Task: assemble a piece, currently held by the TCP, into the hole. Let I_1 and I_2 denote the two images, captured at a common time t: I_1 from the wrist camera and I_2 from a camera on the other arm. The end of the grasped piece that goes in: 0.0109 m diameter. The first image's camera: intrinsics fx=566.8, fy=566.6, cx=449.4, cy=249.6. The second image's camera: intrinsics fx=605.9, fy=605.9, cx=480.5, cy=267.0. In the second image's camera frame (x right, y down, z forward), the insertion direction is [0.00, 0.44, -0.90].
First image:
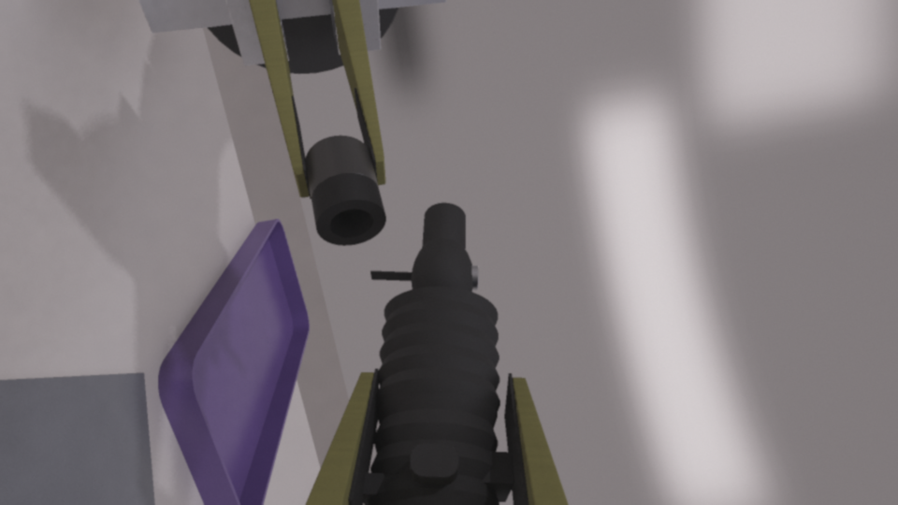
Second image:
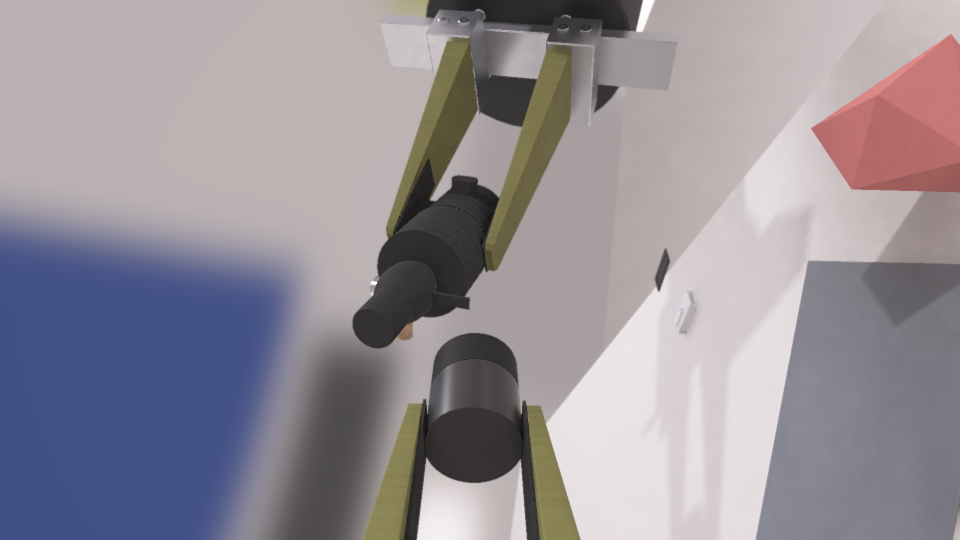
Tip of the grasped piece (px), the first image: [445, 215]
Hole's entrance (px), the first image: [351, 223]
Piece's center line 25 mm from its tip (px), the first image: [441, 298]
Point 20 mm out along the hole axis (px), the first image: [364, 284]
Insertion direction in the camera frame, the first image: [-0.26, -0.78, 0.57]
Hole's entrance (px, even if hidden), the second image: [475, 368]
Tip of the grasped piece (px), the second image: [372, 329]
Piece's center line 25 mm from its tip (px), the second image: [414, 282]
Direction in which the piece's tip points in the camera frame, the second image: [-0.29, 0.40, -0.87]
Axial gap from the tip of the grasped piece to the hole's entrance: 7.1 mm
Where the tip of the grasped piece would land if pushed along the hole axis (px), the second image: [367, 346]
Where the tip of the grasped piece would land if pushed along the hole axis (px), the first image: [438, 195]
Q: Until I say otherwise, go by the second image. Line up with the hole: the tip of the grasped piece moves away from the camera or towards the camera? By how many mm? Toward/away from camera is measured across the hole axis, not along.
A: 1.7 mm away
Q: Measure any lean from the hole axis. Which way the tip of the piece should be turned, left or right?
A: It should be turned to the right.
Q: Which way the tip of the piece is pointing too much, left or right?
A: It points too much to the left.
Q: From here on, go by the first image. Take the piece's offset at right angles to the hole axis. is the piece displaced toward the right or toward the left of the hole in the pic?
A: toward the right
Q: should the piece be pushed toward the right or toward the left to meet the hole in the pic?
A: toward the left
